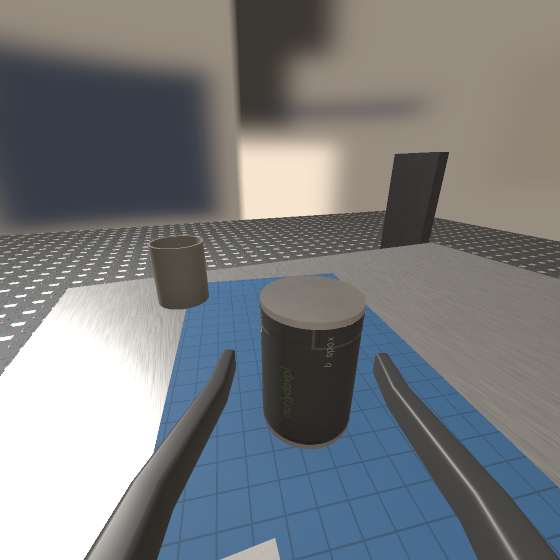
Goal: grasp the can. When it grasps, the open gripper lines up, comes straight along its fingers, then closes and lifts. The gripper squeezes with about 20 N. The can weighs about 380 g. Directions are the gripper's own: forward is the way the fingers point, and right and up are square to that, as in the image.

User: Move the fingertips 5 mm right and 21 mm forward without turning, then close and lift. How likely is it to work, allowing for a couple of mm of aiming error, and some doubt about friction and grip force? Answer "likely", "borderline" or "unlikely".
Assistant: unlikely
